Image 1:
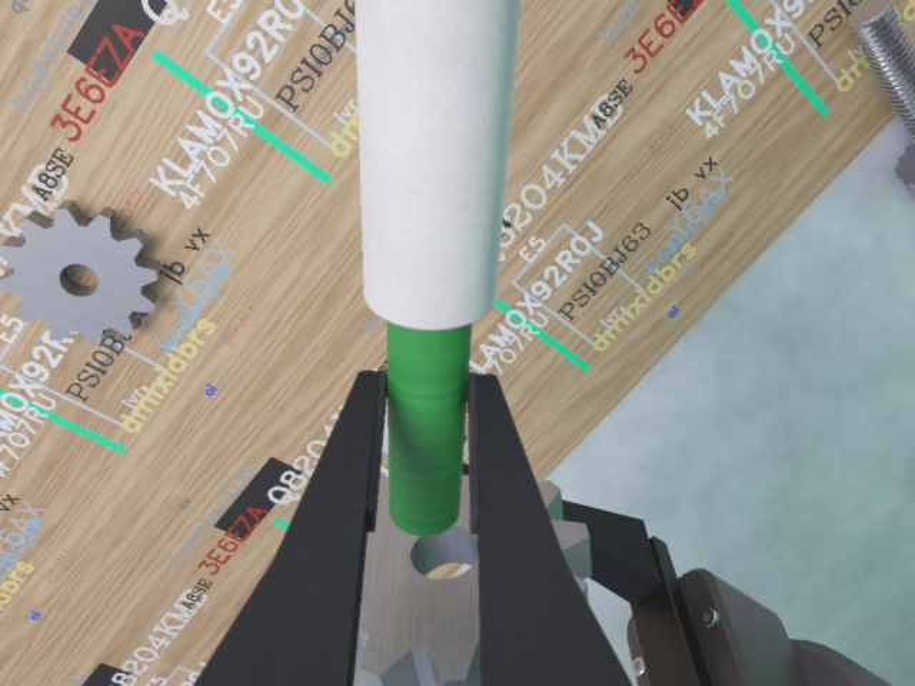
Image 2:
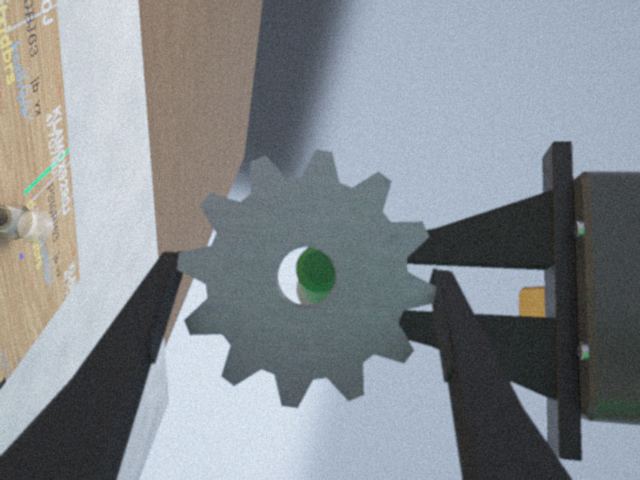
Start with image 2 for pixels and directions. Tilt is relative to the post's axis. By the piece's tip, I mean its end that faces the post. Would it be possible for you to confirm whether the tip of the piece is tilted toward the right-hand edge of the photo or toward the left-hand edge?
It is tilted toward the left-hand edge.

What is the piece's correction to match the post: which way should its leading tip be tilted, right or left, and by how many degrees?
Right, 3 degrees

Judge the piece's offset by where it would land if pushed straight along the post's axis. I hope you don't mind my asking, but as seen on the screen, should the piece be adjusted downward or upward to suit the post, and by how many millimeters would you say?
Upward, 4.1 mm

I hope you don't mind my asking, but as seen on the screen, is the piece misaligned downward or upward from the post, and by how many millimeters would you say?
Downward, 4.1 mm

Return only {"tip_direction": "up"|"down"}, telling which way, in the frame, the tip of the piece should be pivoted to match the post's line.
{"tip_direction": "down"}

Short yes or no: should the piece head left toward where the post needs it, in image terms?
No
